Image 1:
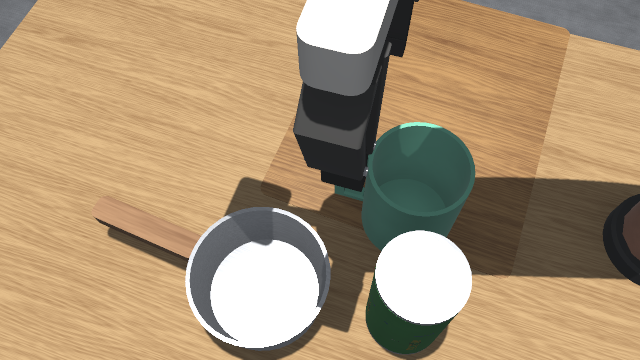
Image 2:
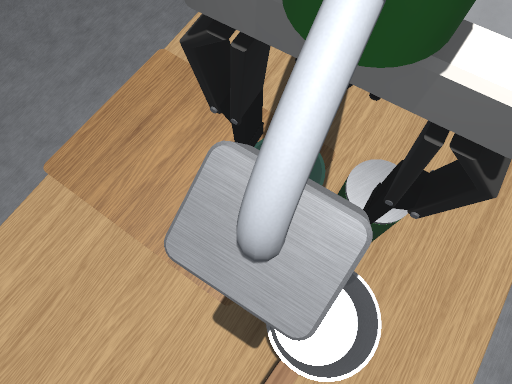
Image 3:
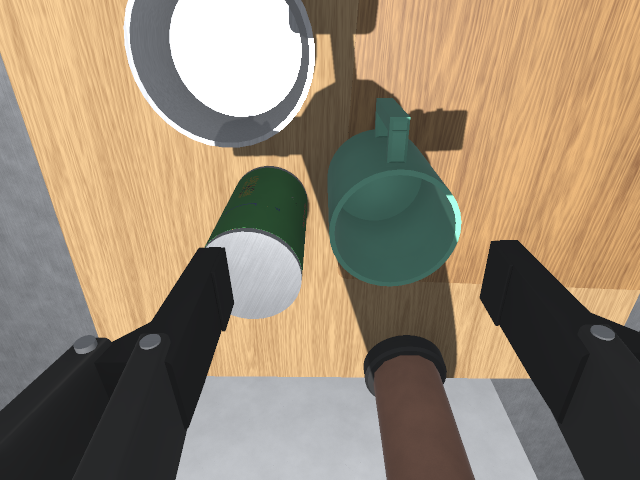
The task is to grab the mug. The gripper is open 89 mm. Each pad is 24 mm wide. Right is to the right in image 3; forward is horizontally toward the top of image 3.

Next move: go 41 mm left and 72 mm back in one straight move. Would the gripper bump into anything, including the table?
No
